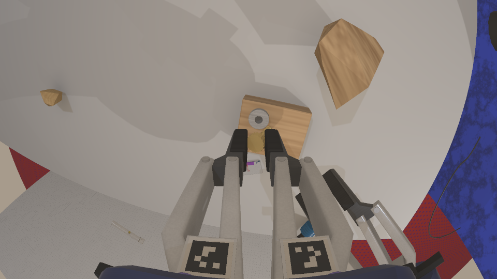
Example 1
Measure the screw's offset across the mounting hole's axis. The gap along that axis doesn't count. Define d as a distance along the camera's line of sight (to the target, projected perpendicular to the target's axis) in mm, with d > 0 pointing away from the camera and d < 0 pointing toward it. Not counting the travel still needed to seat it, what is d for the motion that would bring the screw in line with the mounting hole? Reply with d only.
-3.2
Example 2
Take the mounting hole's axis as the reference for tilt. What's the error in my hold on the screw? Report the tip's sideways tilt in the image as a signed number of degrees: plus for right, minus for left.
17°
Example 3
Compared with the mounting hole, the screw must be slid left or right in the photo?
Left
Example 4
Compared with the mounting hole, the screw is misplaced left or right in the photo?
Right
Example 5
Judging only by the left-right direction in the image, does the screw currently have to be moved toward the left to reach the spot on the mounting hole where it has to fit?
Yes
